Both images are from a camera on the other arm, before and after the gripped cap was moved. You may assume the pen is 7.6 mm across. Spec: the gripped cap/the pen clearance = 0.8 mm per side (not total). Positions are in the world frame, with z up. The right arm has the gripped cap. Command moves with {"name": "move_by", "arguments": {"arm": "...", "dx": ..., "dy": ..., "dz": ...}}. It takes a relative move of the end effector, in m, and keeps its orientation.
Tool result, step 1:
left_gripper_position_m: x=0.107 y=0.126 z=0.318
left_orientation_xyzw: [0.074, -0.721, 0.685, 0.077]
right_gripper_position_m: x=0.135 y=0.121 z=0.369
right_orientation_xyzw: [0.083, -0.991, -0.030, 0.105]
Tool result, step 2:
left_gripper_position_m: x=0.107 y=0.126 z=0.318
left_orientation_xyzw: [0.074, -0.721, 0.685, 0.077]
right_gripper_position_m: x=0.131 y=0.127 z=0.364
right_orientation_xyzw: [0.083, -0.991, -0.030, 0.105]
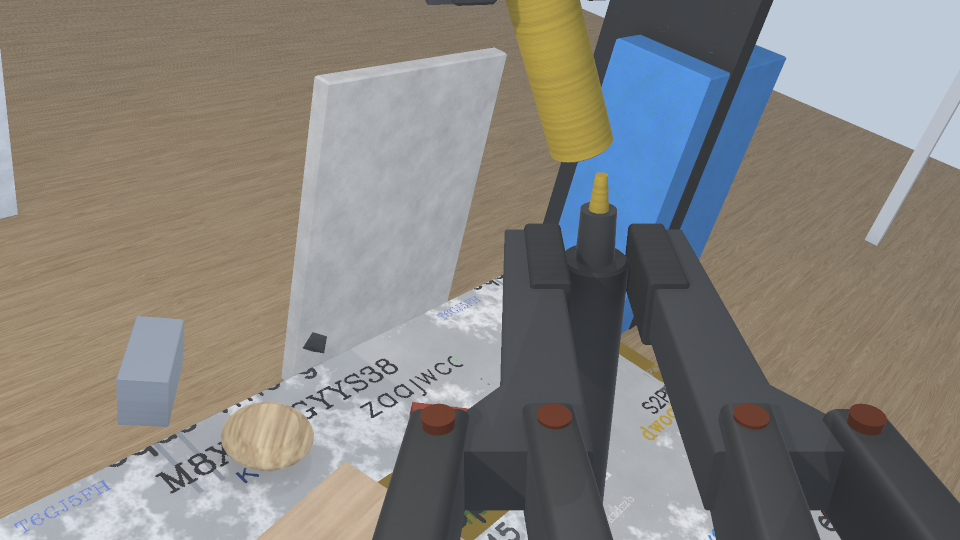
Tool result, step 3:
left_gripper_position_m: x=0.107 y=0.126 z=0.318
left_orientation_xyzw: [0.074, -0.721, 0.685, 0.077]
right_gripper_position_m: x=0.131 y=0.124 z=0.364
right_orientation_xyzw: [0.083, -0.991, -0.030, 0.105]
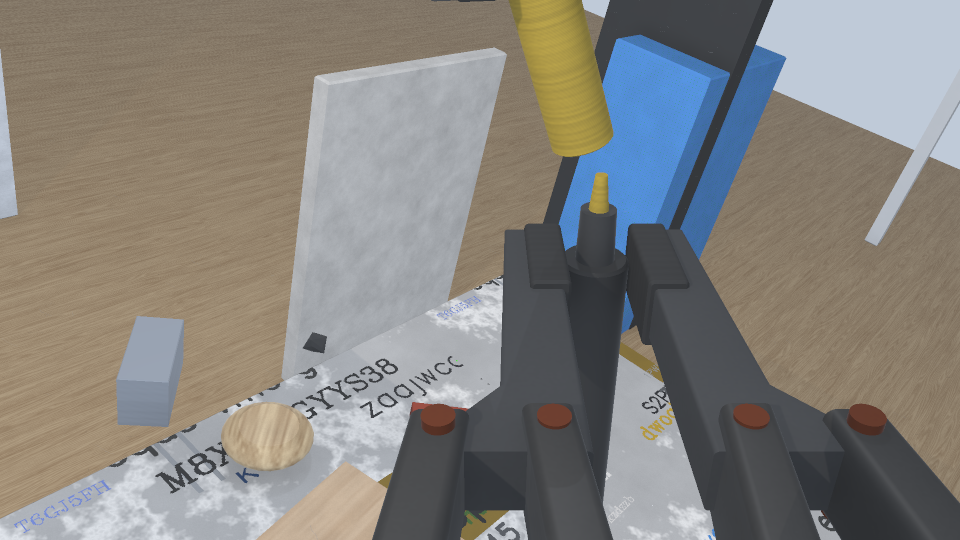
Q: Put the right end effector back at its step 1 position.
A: {"name": "move_by", "arguments": {"arm": "right", "dx": 0.004, "dy": -0.003, "dz": 0.005}}
